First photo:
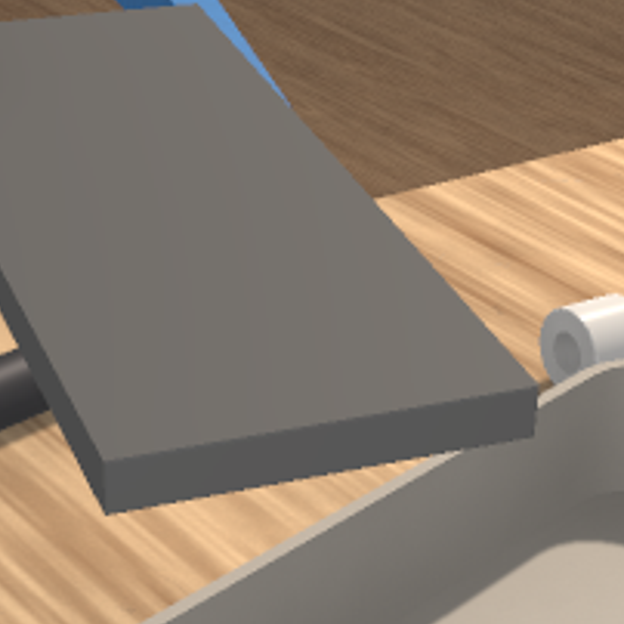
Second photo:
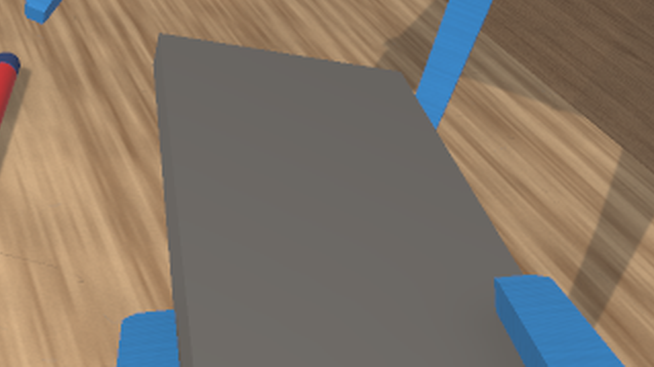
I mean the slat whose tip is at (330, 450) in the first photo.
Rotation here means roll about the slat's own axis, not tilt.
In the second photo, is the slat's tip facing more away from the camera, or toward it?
Away
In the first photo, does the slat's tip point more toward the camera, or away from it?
Toward
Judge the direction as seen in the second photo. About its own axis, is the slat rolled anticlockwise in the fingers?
No
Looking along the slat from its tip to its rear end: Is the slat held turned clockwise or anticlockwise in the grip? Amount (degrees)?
Anticlockwise, 15.2°
